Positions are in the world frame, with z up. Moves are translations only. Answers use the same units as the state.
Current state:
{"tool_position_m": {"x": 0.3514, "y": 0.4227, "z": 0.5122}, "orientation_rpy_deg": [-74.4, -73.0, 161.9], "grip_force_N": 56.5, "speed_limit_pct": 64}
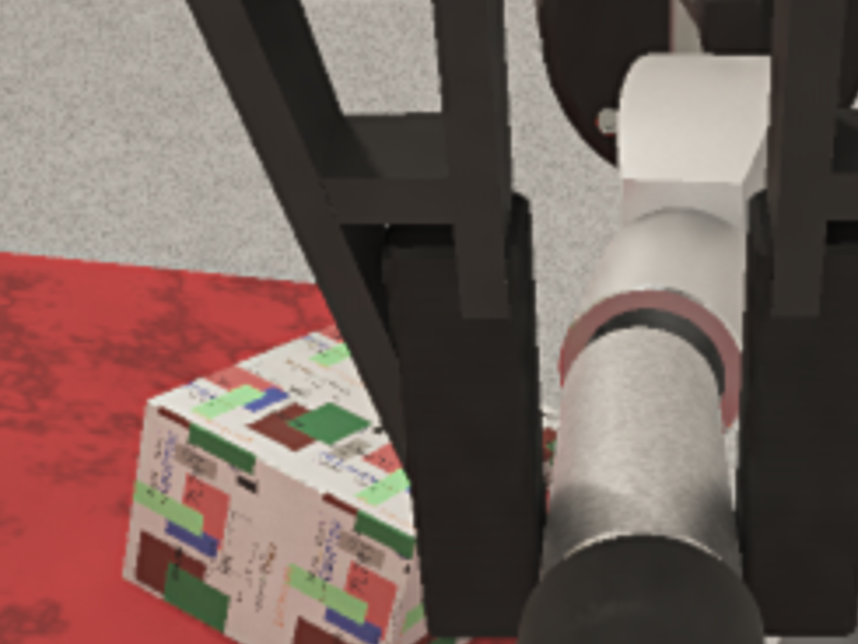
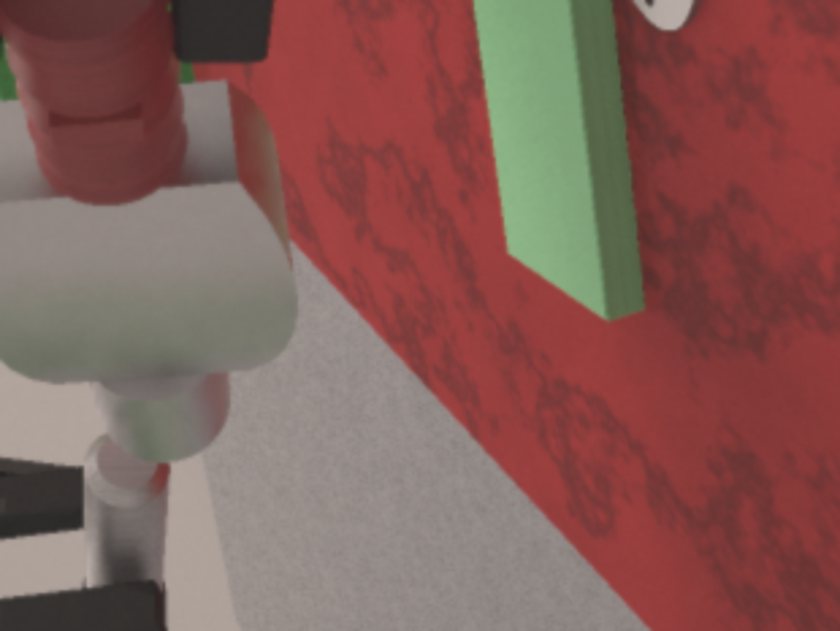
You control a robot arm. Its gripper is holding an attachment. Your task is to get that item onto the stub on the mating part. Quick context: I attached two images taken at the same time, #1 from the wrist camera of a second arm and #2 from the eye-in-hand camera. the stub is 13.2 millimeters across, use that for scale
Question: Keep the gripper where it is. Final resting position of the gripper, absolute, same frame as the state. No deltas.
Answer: {"x": 0.3514, "y": 0.4227, "z": 0.5122}
